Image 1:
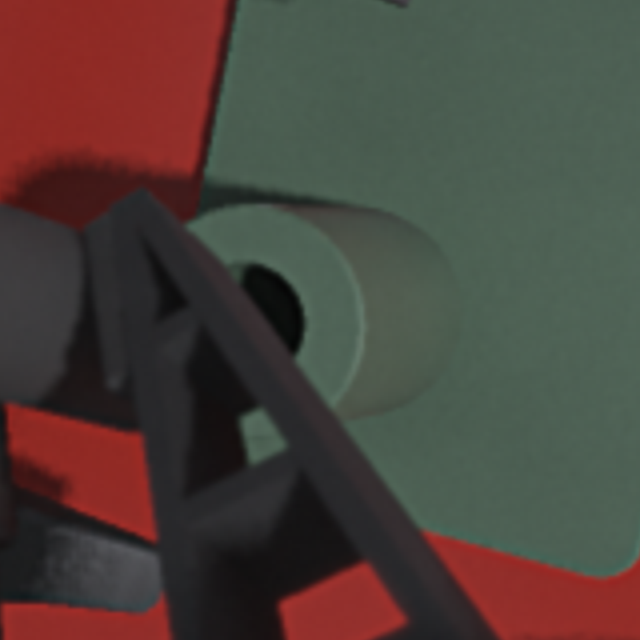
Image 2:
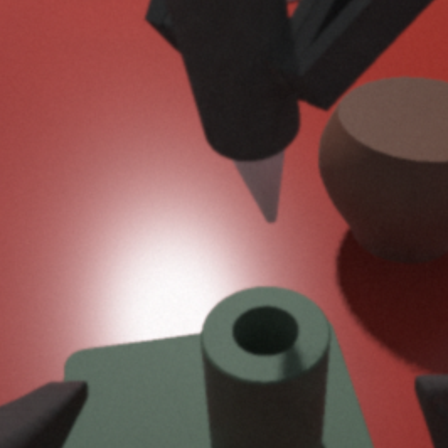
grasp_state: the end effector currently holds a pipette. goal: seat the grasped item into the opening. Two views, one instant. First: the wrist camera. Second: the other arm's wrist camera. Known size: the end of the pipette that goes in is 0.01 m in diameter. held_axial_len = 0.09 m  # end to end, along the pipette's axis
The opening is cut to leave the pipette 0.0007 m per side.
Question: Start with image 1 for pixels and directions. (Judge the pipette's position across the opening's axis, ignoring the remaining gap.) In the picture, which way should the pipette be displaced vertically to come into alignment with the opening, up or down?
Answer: Up
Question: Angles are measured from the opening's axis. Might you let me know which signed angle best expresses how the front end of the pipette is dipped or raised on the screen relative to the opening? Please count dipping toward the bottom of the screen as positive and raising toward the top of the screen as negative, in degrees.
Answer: +14°
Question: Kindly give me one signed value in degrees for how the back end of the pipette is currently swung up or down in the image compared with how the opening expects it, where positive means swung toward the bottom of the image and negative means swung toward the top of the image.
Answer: -14°
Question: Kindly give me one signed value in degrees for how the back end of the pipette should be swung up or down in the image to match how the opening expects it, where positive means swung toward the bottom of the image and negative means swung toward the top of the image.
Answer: +14°
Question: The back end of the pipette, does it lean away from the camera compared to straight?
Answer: Yes
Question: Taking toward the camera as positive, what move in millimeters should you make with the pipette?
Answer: -9.7 mm
